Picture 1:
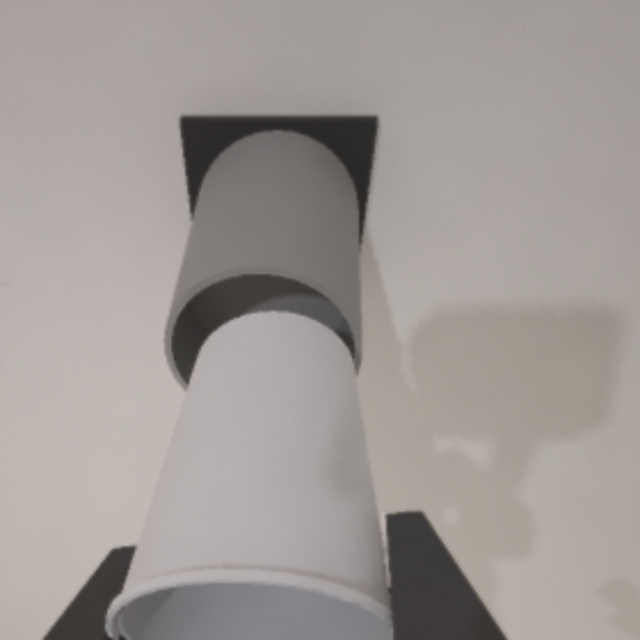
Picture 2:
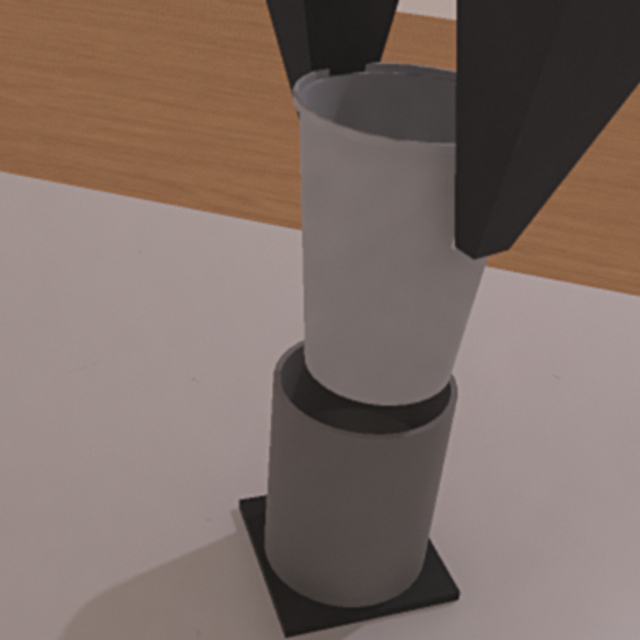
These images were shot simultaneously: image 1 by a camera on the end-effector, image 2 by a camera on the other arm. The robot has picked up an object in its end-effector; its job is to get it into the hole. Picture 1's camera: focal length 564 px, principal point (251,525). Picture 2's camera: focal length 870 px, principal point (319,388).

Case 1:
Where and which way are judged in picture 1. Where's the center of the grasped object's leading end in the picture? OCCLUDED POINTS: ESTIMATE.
(274,379)

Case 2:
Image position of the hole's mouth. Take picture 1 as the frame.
(262,357)

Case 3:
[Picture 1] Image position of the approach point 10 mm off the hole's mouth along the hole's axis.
(259,382)

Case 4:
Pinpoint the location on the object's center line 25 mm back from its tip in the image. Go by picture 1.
(269,449)

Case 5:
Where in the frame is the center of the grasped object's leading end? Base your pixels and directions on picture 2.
(378,360)

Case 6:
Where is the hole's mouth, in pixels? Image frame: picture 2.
(365,380)

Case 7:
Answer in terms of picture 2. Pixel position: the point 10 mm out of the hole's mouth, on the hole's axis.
(369,352)

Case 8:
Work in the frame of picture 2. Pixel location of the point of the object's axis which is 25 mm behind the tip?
(388,285)

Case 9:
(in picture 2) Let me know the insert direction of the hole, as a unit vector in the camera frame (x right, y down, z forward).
[-0.07, 0.81, 0.59]

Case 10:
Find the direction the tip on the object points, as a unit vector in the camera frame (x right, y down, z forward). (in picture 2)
[-0.08, 0.80, 0.59]

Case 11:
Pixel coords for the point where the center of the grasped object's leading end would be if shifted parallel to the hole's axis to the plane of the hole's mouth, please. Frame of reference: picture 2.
(374,387)

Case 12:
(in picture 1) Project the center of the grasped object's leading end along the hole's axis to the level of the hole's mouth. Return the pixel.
(276,354)

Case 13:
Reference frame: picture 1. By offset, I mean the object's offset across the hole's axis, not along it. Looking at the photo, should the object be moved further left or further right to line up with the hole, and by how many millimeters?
Further left, 4.0 mm

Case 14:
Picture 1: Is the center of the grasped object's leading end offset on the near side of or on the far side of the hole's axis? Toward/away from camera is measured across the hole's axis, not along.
near side

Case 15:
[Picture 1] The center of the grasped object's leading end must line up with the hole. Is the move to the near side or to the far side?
far side

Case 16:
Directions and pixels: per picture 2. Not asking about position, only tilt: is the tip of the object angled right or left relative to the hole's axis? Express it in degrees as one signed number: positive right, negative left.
0

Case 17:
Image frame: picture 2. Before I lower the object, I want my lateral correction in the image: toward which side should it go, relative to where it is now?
The left.

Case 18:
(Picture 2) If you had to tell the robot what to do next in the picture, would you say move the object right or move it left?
I'd say move it left.
